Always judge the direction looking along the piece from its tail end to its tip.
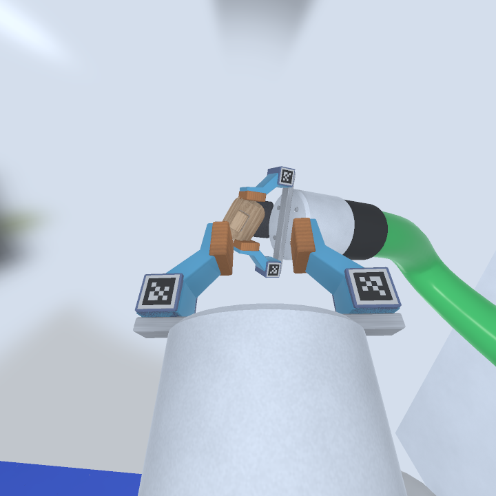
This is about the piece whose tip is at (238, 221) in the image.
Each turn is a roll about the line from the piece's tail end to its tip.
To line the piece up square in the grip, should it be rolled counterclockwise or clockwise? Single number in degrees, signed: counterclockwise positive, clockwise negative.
-24
